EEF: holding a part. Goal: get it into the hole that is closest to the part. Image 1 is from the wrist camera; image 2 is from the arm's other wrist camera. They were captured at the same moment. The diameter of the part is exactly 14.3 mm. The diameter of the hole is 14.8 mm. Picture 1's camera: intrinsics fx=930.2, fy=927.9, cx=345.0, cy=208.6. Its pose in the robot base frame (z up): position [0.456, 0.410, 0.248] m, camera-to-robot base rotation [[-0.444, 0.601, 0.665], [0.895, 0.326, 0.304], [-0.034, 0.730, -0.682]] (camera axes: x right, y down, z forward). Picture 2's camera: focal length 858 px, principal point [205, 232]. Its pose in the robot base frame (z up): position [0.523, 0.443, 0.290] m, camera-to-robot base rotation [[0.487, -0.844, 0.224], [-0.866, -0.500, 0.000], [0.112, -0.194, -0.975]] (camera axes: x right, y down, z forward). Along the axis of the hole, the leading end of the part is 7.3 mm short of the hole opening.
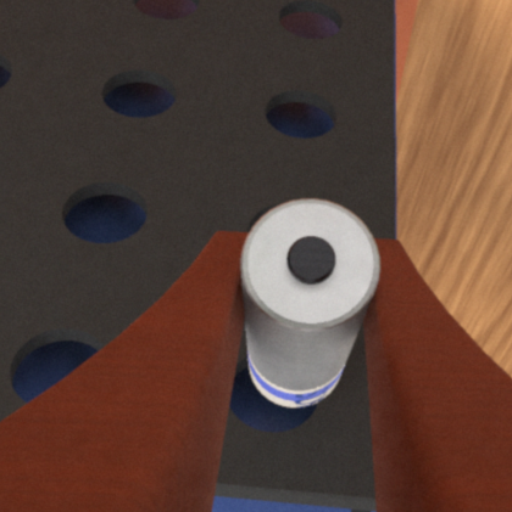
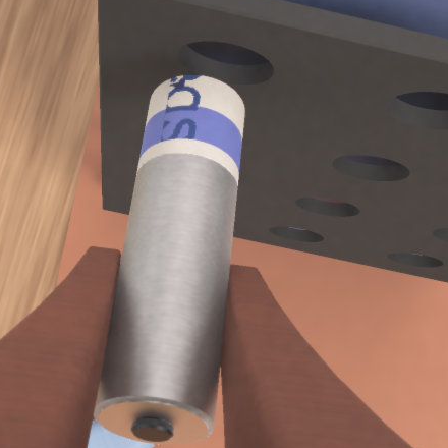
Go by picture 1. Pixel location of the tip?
[295, 360]

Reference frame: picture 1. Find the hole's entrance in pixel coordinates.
[272, 390]

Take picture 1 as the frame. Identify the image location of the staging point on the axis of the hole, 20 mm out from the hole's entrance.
[284, 315]

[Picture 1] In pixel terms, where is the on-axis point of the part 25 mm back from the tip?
[301, 321]

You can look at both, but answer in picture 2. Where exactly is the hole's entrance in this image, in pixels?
[225, 64]

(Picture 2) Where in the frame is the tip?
[197, 107]

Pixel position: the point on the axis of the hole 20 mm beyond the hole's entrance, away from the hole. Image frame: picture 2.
[200, 190]

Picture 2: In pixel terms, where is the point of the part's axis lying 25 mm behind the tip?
[178, 246]

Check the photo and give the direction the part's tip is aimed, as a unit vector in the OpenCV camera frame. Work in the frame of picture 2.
[0.10, -0.82, 0.56]

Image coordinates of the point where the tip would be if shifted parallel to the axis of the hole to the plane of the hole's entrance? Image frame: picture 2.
[206, 62]

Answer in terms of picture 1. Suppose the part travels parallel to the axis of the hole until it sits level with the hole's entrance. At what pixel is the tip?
[291, 386]

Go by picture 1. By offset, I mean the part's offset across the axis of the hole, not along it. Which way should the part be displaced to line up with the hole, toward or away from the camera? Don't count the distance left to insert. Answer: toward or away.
toward

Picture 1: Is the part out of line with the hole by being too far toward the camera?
No

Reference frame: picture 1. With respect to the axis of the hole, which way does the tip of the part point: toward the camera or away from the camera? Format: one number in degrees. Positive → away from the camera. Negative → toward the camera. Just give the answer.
22.1

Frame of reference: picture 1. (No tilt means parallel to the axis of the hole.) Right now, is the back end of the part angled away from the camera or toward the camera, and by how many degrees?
Toward the camera, 22.1 degrees

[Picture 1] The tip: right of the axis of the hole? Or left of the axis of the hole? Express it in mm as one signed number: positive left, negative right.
-3

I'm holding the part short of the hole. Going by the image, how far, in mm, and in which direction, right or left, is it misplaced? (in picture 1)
3 mm, right

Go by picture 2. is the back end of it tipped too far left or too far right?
right

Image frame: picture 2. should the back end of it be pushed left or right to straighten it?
left
